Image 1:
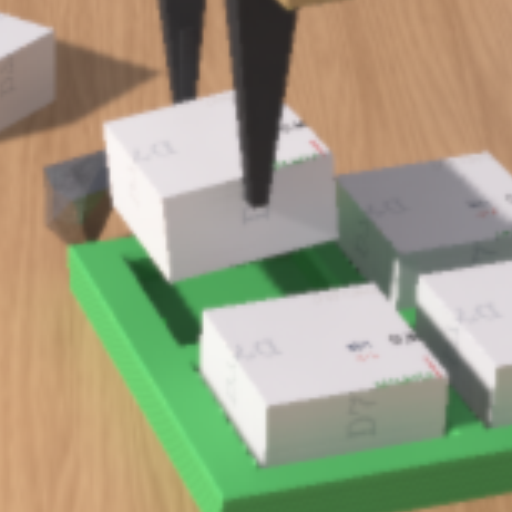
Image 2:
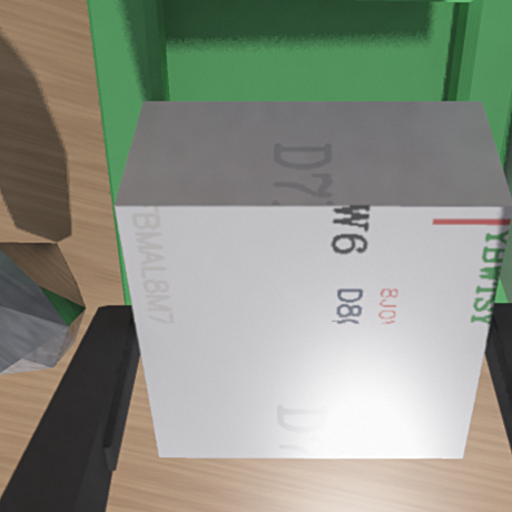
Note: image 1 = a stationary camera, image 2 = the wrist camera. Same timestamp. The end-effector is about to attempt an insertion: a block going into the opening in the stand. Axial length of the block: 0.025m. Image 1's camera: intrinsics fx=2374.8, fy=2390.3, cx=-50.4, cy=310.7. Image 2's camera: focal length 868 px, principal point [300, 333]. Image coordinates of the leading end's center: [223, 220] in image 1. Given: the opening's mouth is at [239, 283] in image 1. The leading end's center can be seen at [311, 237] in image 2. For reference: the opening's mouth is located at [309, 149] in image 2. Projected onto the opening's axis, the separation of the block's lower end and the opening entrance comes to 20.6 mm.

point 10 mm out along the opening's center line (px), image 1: [240, 251]
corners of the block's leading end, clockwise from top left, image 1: [113, 204], [271, 163], [338, 238], [170, 283]
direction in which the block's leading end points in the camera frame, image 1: [0.14, 0.85, 0.52]
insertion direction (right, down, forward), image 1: [0.04, 0.86, 0.51]
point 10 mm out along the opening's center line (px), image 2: [310, 176]
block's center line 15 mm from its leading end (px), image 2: [311, 299]
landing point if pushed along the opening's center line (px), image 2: [309, 177]
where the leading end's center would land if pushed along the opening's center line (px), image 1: [221, 286]
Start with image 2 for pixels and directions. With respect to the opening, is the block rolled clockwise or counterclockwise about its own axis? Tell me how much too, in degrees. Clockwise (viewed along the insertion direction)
1 deg counterclockwise
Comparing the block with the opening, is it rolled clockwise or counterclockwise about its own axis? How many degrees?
1 deg counterclockwise
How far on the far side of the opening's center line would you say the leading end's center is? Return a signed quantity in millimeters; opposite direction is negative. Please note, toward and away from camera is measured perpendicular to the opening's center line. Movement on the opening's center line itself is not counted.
5.4
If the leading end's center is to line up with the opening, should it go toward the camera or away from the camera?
toward
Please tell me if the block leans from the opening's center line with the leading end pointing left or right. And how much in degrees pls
1 deg right
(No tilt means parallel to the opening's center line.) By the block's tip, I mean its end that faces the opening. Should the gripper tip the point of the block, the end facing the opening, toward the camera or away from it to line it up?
Away from it
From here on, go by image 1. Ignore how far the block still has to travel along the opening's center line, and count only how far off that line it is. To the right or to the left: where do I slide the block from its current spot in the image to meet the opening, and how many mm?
To the right, 5.0 mm
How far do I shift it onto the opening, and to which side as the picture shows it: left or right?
5.0 mm to the right
